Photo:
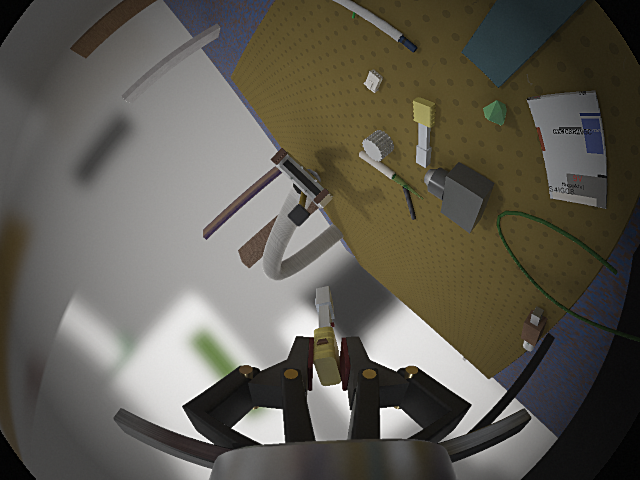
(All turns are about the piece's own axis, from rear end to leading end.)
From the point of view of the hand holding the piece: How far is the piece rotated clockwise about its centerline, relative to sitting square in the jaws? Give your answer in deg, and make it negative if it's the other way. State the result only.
-14.6
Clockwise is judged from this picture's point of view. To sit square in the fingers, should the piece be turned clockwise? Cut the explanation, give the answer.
Yes
